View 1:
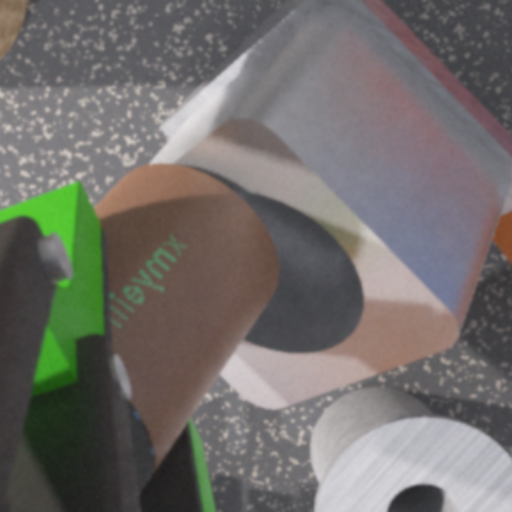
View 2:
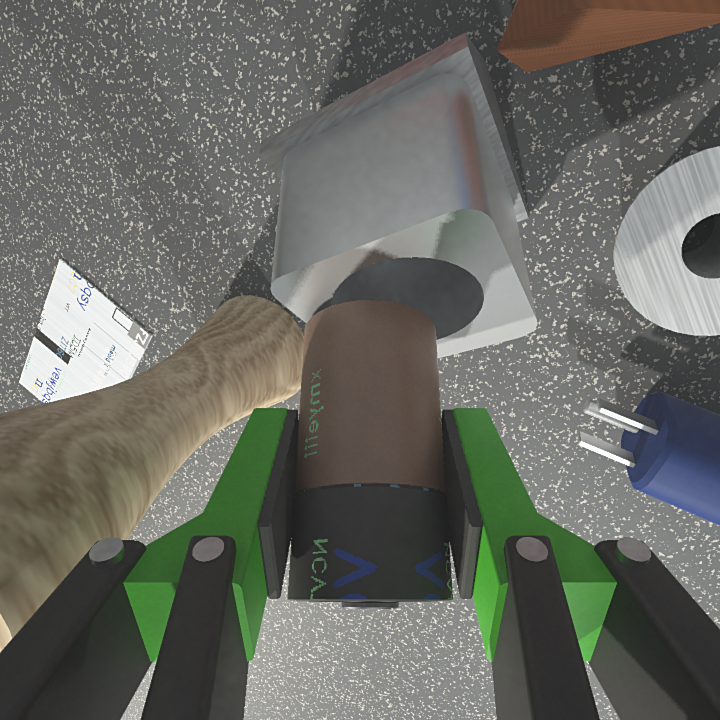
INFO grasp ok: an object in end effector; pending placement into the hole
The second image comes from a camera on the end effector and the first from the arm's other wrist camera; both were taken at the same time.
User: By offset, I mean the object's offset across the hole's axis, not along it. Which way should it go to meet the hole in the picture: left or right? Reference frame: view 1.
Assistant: Right

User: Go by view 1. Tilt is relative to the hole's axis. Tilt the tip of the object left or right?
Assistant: Left

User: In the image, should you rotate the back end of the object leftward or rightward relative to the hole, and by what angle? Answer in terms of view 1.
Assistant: Rightward, 2.6°

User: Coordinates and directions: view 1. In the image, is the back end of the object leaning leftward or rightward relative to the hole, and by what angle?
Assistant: Leftward, 2.6°
